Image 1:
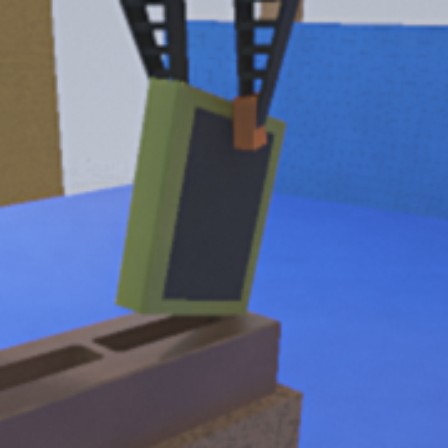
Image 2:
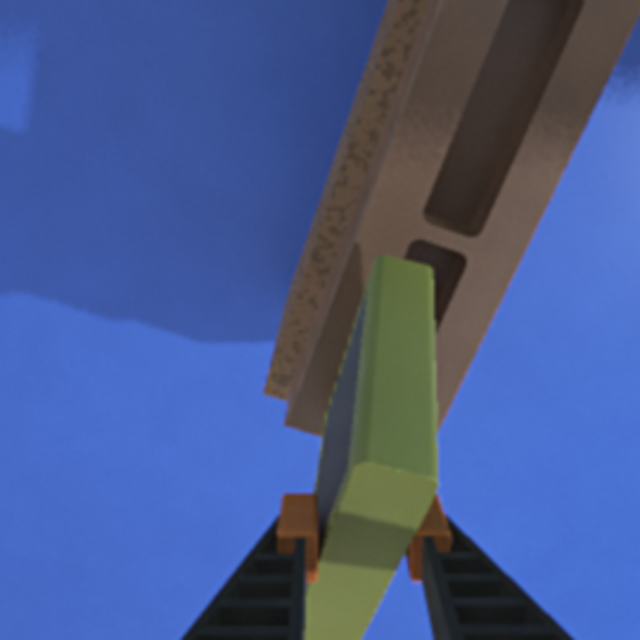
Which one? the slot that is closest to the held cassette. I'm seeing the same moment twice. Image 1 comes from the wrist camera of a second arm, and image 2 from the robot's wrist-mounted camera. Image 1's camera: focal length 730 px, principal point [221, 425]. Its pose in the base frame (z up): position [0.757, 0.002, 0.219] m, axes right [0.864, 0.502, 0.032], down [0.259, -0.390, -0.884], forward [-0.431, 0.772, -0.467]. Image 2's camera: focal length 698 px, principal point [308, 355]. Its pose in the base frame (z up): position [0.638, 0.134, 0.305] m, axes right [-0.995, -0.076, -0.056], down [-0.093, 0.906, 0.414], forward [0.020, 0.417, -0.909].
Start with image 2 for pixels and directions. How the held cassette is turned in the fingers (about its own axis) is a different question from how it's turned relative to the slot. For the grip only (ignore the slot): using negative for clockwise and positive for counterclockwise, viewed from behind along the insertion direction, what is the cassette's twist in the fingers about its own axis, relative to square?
-14°

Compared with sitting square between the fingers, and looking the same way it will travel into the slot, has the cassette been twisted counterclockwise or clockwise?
clockwise

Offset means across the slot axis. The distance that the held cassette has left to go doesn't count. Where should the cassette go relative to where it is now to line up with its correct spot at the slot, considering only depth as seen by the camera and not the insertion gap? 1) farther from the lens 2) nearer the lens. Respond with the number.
1

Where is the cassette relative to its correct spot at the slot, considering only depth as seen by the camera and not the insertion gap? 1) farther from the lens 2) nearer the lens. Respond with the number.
2

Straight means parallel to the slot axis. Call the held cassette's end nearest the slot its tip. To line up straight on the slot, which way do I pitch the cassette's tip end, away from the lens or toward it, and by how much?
Away from the lens, 13°

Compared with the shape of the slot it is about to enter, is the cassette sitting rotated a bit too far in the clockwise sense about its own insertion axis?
No

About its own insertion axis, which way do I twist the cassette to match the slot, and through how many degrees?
Clockwise, through 5 degrees.

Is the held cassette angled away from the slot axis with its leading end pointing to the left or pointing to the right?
right

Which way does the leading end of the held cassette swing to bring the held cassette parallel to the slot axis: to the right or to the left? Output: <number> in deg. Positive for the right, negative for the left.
-6
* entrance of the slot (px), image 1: [169, 326]
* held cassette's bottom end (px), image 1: [185, 309]
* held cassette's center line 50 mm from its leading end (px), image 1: [212, 162]
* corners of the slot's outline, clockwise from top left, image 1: [88, 340], [211, 303], [241, 314], [118, 353]
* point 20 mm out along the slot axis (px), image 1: [169, 272]
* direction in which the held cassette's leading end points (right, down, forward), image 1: [-0.20, 0.94, 0.29]
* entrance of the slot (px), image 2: [399, 345]
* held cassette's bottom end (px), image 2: [374, 351]
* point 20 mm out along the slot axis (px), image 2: [404, 377]
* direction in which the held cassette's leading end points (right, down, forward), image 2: [0.12, -0.61, 0.78]
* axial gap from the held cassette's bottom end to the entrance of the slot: 8.1 mm
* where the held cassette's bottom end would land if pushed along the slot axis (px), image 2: [373, 339]
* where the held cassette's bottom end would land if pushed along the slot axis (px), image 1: [185, 331]

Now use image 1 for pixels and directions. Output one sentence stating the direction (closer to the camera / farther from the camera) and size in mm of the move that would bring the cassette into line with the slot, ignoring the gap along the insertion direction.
Move it 5.0 mm farther from the camera.

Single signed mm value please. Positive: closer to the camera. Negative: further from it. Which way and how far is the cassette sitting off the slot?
5.0
